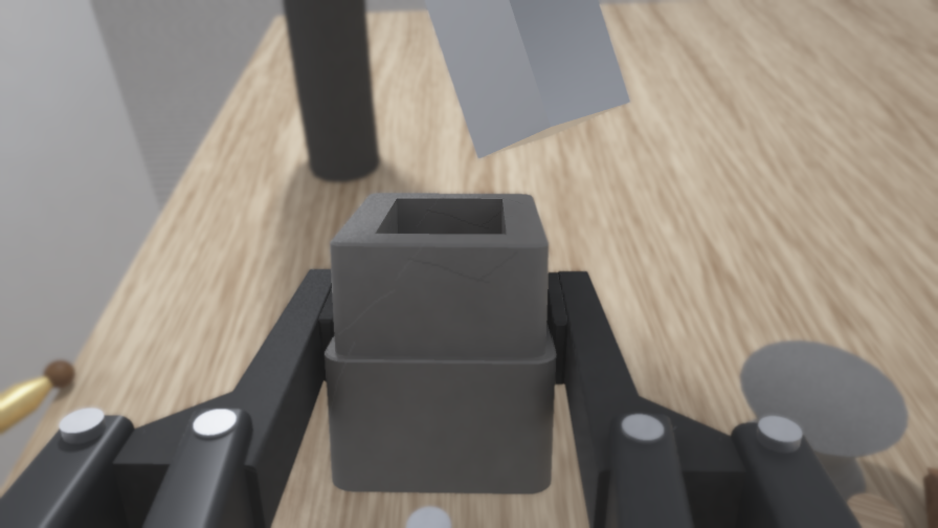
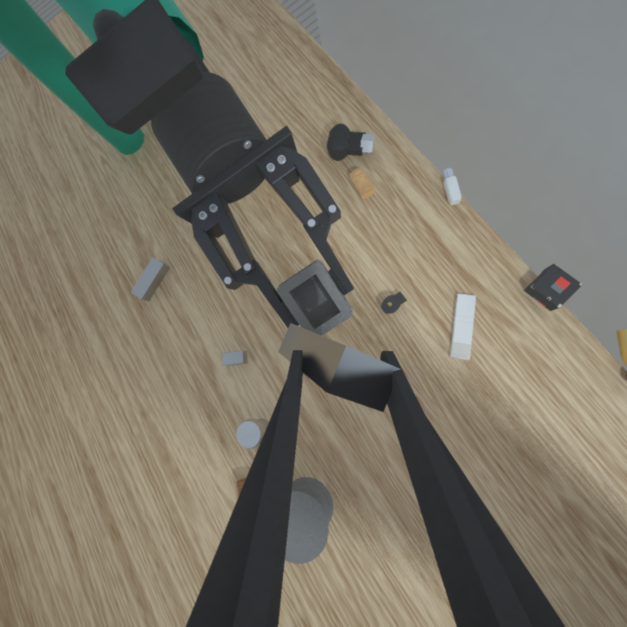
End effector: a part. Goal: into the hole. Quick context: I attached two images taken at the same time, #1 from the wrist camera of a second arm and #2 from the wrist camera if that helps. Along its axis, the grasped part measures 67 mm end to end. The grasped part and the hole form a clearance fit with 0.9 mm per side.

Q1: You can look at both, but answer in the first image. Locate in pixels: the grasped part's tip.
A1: [550, 132]
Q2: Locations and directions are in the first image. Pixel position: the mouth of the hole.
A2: [445, 214]
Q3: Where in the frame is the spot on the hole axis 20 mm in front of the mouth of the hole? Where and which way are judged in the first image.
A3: [444, 83]
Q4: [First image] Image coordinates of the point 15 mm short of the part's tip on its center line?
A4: [522, 49]
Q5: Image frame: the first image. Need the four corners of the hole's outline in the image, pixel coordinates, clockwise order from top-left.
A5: [396, 198], [502, 198], [506, 234], [375, 233]
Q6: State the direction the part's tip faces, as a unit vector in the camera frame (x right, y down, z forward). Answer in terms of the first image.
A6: [0.32, 0.94, 0.08]
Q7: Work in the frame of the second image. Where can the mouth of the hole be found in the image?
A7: [314, 302]
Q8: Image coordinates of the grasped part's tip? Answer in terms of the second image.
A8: [304, 345]
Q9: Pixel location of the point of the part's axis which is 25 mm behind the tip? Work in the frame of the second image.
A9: [320, 354]
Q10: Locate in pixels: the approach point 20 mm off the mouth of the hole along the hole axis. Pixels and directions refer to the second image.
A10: [314, 305]
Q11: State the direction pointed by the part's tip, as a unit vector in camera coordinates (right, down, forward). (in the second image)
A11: [-0.37, -0.10, 0.92]
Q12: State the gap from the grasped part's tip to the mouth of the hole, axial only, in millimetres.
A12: 11.3
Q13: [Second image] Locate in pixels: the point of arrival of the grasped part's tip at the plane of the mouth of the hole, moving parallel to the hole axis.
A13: [305, 340]
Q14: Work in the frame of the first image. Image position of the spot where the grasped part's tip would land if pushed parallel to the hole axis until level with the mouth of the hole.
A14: [548, 196]
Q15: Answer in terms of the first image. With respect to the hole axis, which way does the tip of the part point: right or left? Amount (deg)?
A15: 20° right
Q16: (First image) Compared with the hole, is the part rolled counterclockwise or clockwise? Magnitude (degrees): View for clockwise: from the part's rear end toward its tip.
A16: 31° counterclockwise
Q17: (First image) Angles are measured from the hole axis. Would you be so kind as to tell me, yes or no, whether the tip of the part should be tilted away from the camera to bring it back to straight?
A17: Yes
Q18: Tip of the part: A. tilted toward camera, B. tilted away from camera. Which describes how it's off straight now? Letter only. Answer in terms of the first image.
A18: A
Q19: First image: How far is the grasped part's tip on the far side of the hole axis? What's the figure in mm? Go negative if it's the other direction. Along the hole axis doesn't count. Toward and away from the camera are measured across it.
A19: 16.2
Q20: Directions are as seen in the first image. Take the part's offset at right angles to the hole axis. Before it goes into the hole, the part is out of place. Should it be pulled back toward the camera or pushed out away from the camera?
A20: Pulled back
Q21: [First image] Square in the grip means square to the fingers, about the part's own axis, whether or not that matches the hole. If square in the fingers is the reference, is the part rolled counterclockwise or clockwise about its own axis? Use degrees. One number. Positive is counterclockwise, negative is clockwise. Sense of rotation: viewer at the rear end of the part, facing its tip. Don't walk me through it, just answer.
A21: -24
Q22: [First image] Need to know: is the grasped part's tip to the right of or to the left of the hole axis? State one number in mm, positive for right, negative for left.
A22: 17.1
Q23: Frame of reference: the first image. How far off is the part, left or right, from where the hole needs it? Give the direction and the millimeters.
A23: 17.1 mm right
